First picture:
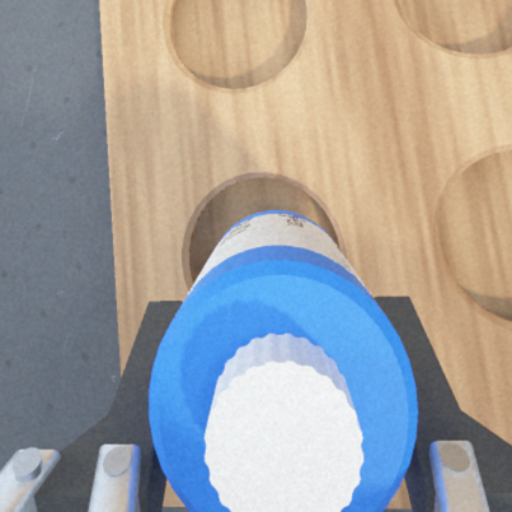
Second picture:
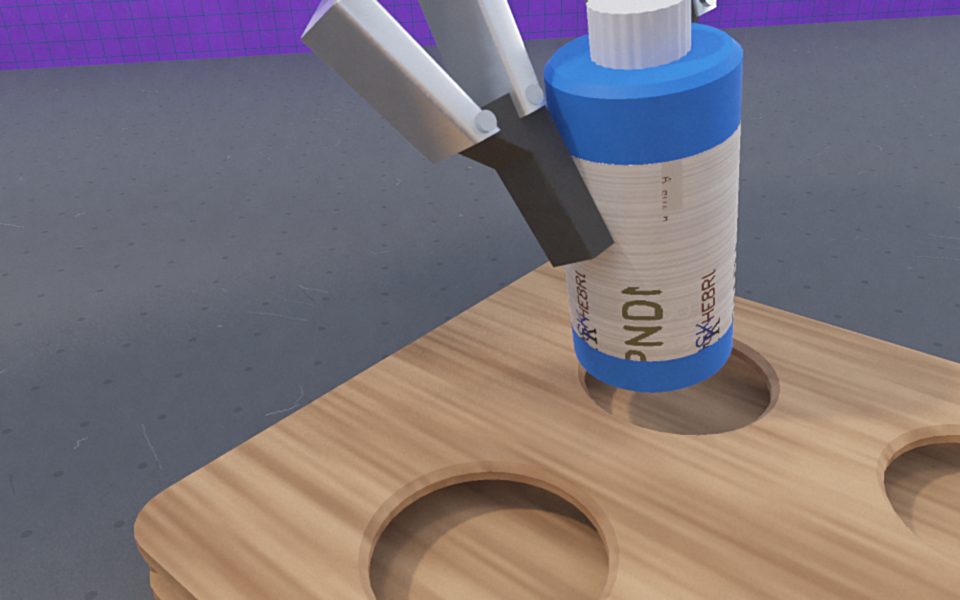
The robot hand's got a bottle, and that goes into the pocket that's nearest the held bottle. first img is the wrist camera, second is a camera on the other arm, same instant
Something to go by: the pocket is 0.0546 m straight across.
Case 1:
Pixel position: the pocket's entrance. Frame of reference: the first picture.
x=261, y=258
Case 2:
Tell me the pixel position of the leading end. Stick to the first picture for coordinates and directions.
x=277, y=281
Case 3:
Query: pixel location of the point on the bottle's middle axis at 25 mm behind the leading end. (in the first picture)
x=278, y=302
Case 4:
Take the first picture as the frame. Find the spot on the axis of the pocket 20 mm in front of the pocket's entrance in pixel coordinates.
x=249, y=270
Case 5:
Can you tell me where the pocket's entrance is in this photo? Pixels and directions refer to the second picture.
x=676, y=373
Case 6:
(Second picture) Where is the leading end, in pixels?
x=651, y=344
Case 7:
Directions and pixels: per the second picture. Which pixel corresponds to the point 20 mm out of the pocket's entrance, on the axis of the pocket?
x=682, y=315
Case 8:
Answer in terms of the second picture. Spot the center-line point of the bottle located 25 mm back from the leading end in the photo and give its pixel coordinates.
x=648, y=273
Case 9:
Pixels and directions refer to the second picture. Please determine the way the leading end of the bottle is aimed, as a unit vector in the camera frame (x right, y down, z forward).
[0.15, 0.80, 0.57]
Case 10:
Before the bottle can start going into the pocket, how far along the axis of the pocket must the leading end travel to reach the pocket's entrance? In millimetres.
11.3 mm
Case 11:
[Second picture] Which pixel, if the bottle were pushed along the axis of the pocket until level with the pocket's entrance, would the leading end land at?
x=648, y=377
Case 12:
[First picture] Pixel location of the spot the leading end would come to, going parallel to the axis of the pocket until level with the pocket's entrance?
x=282, y=273
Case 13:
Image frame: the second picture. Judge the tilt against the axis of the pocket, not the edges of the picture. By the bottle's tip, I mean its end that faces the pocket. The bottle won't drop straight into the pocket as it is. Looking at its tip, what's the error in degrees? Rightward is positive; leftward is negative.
+5.0°
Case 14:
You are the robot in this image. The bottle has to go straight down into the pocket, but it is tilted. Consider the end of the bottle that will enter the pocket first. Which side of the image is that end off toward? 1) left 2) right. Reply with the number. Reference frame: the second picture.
2
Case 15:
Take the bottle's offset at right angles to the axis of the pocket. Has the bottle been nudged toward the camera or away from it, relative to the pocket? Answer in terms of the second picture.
Toward it
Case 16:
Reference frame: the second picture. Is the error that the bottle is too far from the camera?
No
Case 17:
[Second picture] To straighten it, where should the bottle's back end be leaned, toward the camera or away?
It should be leaned away from the camera.
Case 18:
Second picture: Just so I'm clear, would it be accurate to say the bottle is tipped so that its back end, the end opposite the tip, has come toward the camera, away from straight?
Yes
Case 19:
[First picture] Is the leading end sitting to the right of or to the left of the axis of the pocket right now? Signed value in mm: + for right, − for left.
7.2
